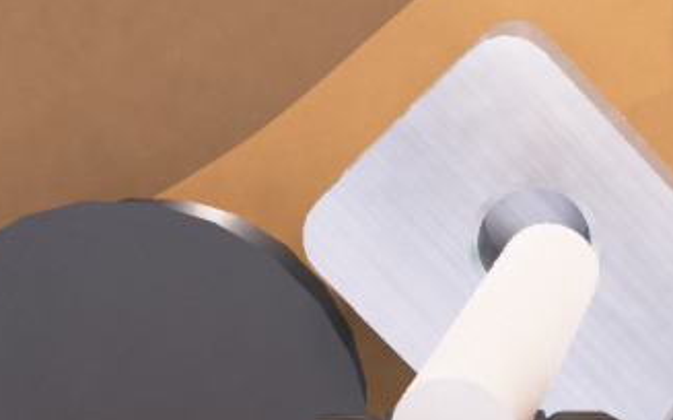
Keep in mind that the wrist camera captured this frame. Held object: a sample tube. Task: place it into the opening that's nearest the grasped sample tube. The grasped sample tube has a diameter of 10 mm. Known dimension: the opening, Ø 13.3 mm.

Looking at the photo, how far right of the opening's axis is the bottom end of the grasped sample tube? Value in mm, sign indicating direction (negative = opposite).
2
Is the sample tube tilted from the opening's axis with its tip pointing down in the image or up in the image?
up
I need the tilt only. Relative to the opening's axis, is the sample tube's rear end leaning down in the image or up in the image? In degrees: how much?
down, 6°
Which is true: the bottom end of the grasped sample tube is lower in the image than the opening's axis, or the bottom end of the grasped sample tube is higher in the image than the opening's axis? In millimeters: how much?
higher, 3 mm
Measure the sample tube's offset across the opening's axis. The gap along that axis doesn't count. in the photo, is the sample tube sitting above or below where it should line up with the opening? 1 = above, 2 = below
1
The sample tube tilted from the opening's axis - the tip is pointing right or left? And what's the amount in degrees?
right, 10°
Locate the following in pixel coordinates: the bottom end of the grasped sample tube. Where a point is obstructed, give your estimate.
(551, 268)
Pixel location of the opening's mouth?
(533, 245)
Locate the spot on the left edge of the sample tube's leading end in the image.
(507, 265)
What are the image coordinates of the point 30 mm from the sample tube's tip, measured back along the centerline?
(484, 384)
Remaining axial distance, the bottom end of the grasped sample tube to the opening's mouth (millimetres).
Hard to tell when looking along the axis: about 9 to 27 mm. A look from the side would help.
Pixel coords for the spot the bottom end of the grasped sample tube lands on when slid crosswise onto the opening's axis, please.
(529, 292)
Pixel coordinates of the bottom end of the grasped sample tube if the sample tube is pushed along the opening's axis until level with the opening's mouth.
(552, 224)
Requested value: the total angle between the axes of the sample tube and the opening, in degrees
12°
